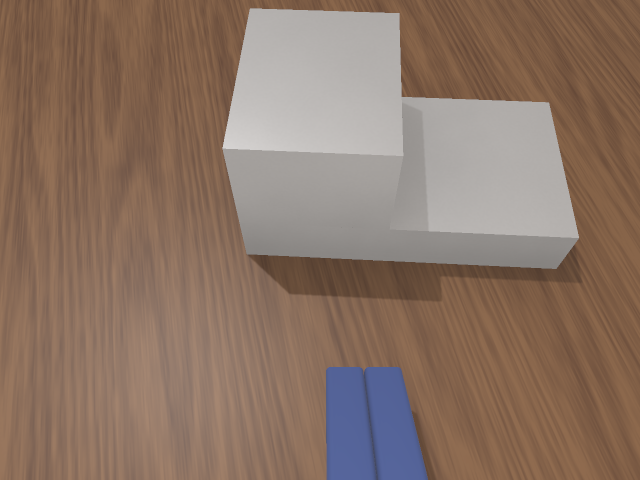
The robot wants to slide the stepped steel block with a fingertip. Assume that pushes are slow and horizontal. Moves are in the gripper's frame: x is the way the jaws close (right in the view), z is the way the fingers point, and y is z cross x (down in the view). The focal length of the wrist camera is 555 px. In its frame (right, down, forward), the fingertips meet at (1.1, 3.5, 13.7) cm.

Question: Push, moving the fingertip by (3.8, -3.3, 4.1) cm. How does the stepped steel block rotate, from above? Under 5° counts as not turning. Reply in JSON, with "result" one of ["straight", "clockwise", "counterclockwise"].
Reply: {"result": "counterclockwise"}
